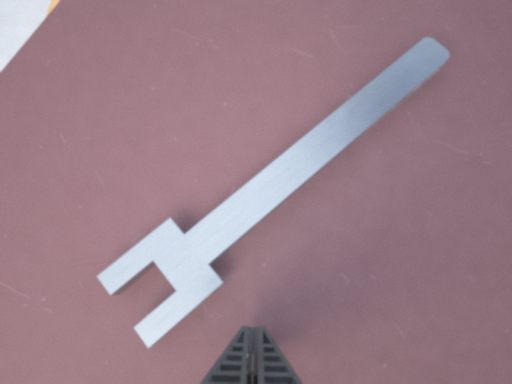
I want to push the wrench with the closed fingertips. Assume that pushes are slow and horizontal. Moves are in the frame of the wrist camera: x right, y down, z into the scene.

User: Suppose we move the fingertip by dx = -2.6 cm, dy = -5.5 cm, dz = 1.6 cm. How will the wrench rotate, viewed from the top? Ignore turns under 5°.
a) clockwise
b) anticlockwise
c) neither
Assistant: a
